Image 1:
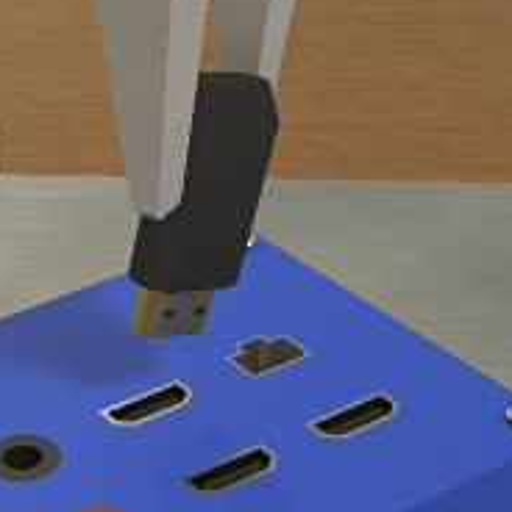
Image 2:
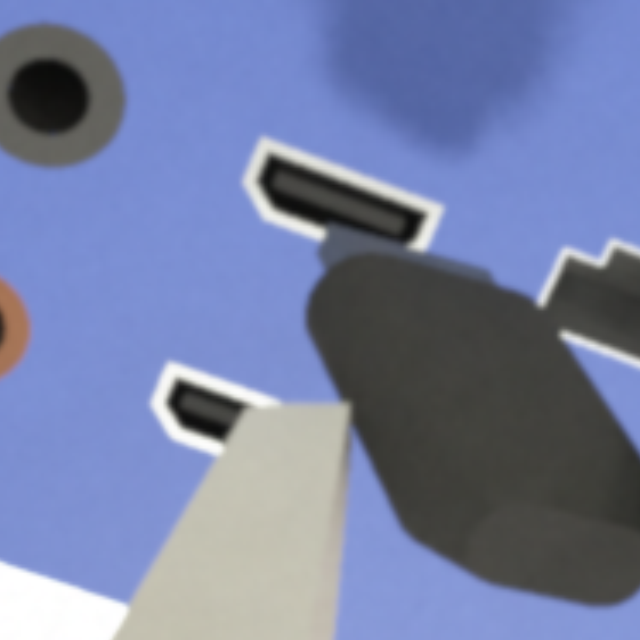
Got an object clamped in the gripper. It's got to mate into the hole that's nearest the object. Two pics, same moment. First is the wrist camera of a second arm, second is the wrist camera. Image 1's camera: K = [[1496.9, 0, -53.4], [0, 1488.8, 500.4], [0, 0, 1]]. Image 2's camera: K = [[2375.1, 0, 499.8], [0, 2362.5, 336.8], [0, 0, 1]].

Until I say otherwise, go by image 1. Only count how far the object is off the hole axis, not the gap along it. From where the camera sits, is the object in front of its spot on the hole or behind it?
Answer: behind
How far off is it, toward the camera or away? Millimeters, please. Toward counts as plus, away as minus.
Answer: -3.9 mm
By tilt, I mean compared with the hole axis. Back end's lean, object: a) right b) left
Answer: a
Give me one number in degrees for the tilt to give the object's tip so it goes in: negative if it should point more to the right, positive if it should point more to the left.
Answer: -11°
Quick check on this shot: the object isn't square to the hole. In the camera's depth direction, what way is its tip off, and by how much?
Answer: Toward the camera, 10°
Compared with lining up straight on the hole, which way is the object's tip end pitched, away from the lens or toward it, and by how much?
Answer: Toward the lens, 10°
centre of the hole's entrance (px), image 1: [150, 405]
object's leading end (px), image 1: [170, 330]
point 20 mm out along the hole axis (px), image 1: [152, 302]
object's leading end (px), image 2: [397, 270]
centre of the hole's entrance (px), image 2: [338, 206]
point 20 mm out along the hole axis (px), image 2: [332, 302]
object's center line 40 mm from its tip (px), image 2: [555, 544]
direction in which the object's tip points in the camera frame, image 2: [-0.29, -0.46, 0.84]
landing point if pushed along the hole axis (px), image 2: [398, 213]
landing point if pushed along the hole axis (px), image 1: [168, 391]
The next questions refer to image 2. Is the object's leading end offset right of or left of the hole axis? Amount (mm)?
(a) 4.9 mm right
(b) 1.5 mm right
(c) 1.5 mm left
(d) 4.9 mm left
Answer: a
